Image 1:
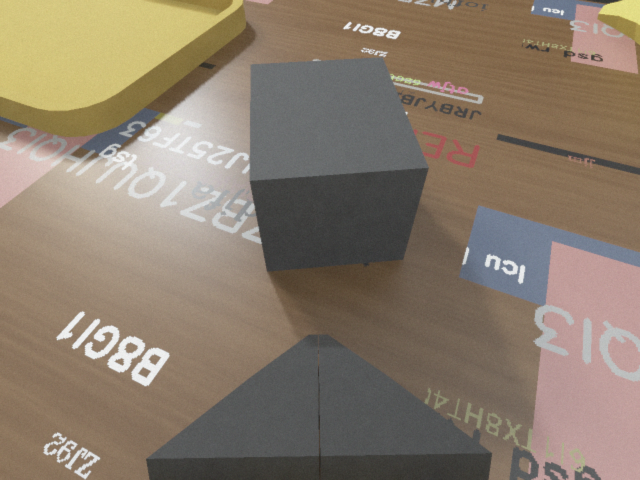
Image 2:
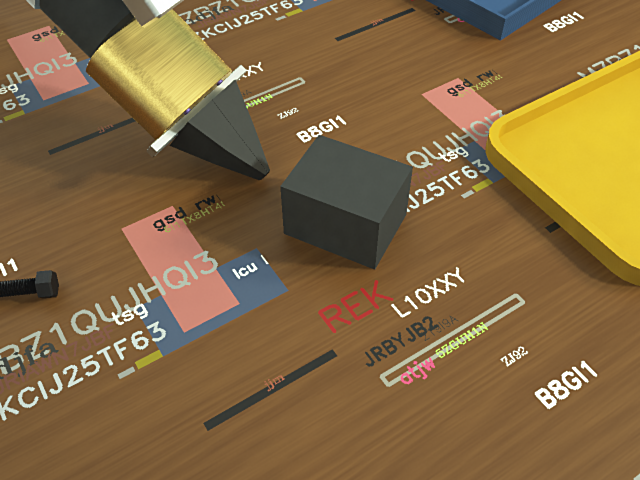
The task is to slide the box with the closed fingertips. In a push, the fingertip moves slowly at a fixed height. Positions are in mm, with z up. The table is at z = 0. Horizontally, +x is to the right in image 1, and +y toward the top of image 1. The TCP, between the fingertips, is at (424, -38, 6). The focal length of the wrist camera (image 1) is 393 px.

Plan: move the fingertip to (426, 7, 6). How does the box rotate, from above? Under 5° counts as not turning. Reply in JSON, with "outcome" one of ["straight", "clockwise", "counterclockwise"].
{"outcome": "straight"}
